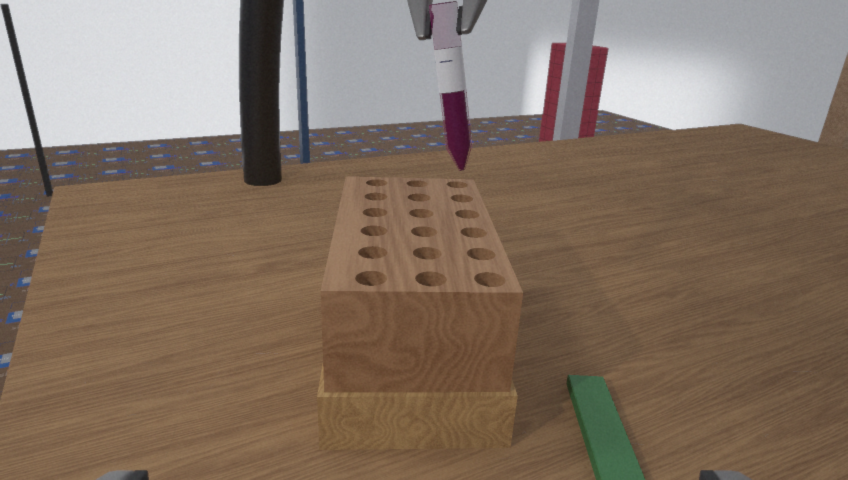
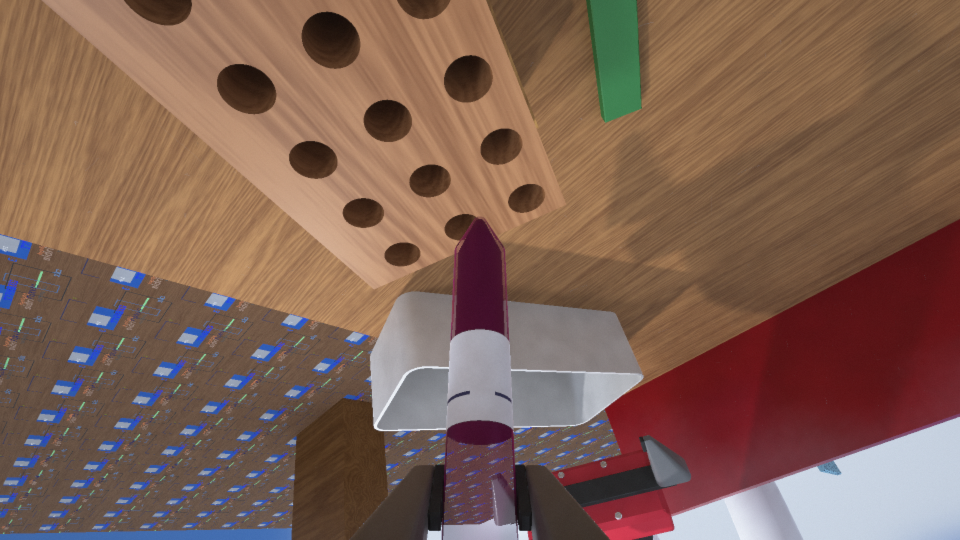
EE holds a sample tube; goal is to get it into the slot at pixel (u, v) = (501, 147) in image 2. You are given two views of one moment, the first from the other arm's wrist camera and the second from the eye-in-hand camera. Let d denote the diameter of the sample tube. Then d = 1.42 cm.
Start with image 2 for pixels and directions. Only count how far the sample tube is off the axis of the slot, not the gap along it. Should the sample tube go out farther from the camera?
Yes
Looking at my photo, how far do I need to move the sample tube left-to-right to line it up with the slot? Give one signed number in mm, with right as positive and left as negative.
+14.1 mm
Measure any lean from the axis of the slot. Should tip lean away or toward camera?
toward
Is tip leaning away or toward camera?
away
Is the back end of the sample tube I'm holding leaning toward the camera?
Yes.
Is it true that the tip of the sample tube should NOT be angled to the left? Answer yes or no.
no
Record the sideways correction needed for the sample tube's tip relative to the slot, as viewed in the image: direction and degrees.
Left, 10°
